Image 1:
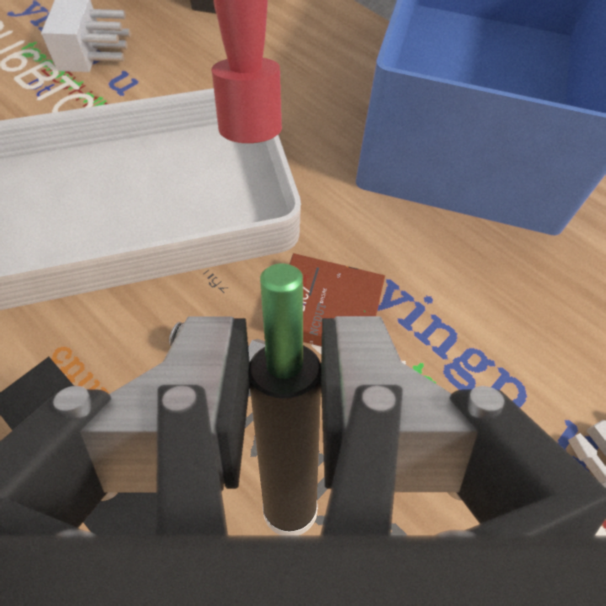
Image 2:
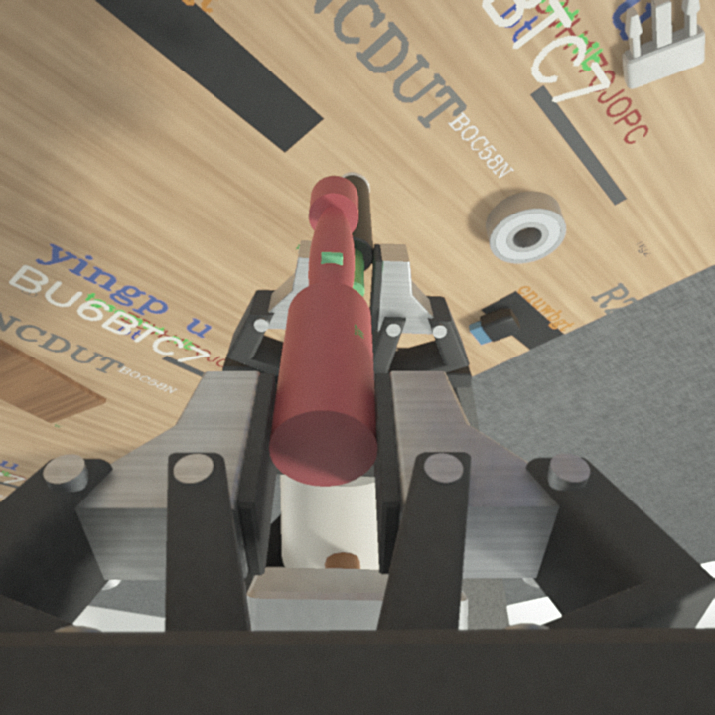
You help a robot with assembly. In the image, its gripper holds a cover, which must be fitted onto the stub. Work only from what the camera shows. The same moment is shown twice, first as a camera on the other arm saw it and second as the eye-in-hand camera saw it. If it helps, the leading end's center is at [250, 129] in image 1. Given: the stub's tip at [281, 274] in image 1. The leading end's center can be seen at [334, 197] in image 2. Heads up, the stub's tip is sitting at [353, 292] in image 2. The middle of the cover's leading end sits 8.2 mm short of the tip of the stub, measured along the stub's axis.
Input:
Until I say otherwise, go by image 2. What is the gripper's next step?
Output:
Shift the cover 5.5 mm right and 33.0 mm farther from the camera. Then push it straight on.
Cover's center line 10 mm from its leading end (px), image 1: [246, 75]
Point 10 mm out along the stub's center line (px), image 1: [279, 220]
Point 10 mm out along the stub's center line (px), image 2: [354, 311]
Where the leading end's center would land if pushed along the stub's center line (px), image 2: [334, 185]
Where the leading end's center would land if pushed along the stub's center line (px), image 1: [253, 169]
